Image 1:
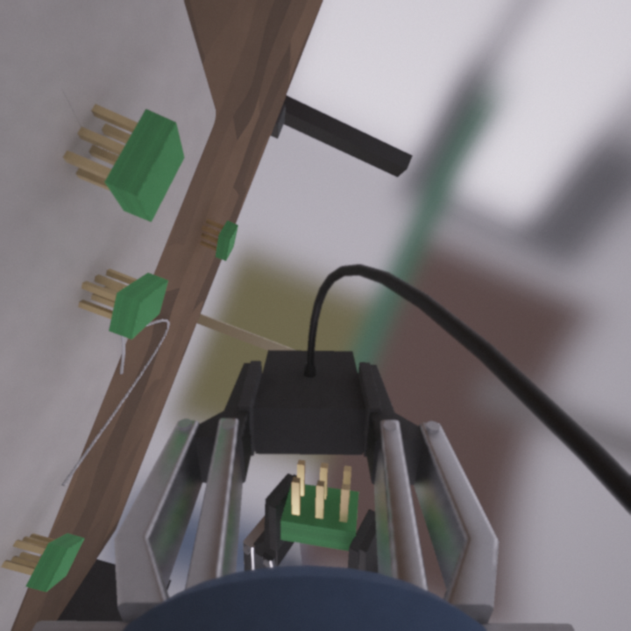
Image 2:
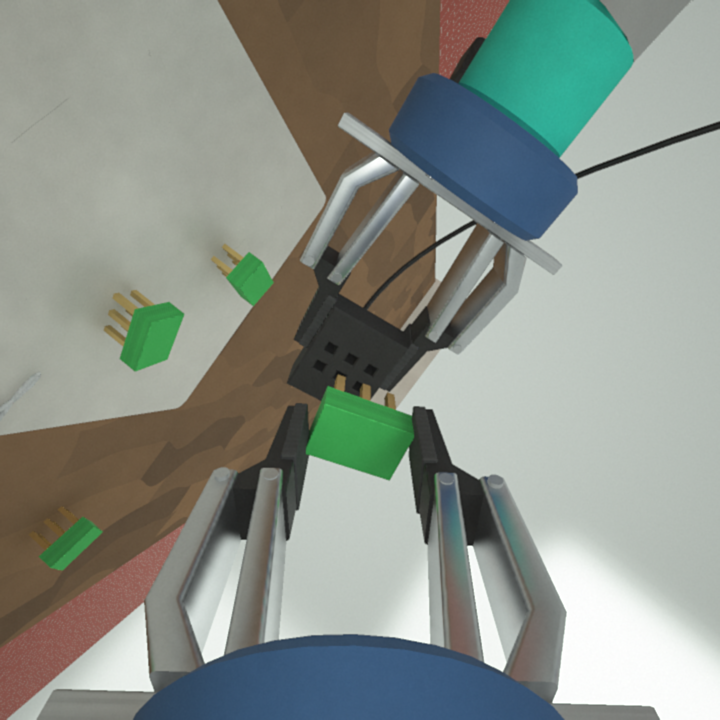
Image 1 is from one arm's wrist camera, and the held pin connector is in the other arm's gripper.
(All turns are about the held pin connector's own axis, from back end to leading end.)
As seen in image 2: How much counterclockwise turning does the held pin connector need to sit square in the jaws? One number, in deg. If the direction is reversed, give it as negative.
+21
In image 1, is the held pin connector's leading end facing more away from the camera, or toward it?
toward
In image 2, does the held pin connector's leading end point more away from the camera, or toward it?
away
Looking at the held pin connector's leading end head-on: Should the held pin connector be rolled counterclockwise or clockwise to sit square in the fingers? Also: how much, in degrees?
clockwise, 21 degrees
